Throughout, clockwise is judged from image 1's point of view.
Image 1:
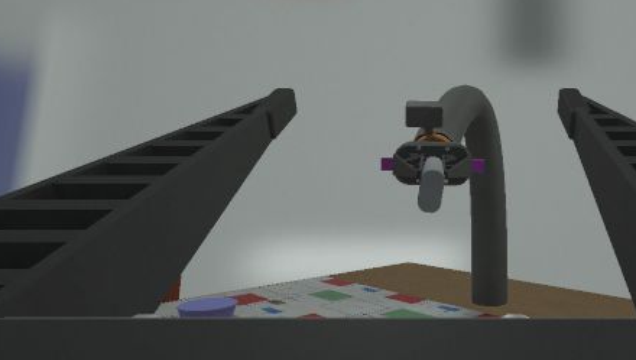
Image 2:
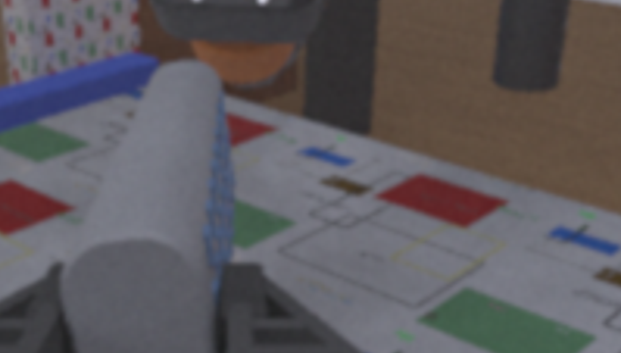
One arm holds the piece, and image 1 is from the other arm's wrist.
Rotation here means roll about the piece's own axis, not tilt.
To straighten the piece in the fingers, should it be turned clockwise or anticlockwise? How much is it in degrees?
Anticlockwise, 7°
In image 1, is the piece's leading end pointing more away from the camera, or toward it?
Toward
